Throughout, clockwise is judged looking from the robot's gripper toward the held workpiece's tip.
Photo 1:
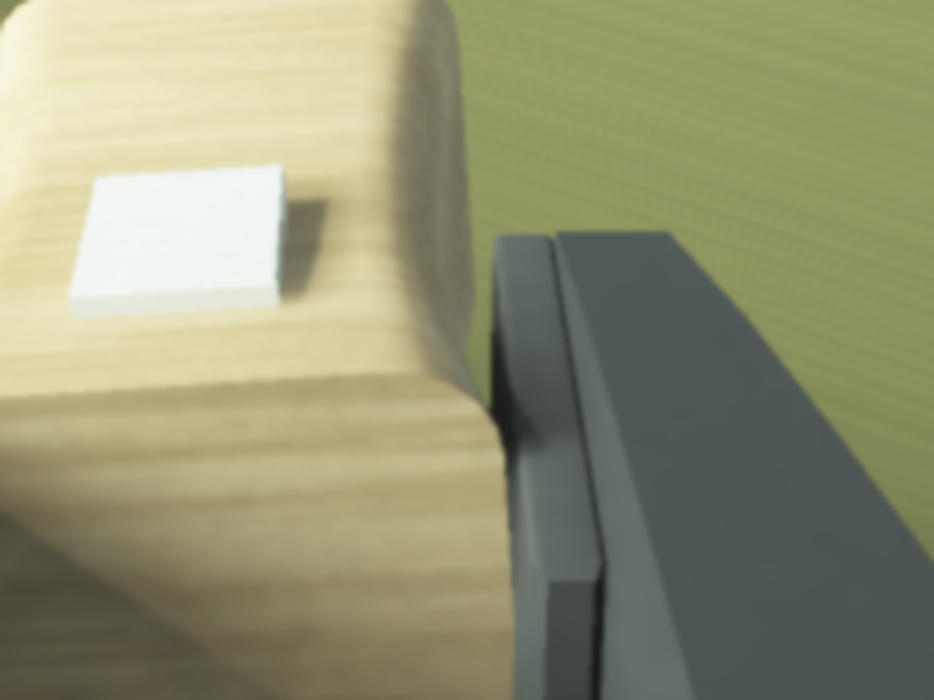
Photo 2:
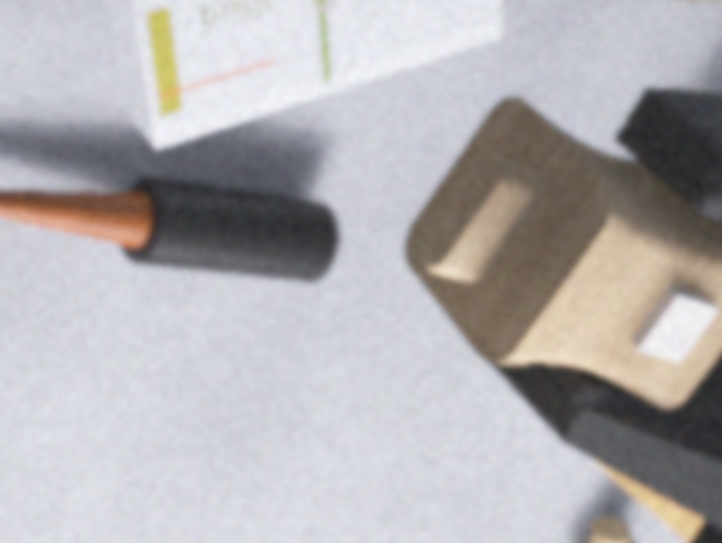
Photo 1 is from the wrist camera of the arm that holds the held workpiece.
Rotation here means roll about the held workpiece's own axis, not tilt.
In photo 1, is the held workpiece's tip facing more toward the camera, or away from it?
away
